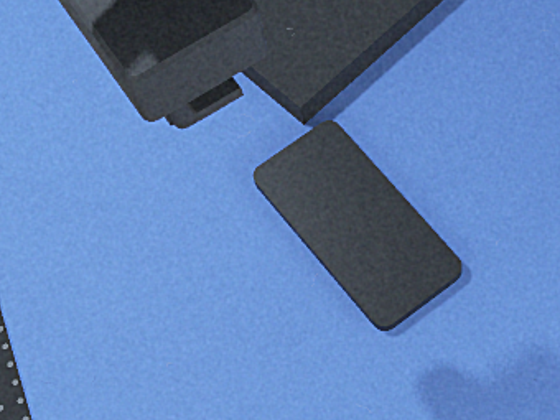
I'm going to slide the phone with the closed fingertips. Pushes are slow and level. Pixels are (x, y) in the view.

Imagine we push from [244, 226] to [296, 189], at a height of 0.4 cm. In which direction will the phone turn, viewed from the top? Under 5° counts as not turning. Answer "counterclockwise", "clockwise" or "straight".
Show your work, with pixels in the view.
In the view, it goes mostly right.
The center of mass is at [356, 222].
The push's line passes above the center of mass.
Pushing right, above the center of mass, turns it clockwise.
Answer: clockwise
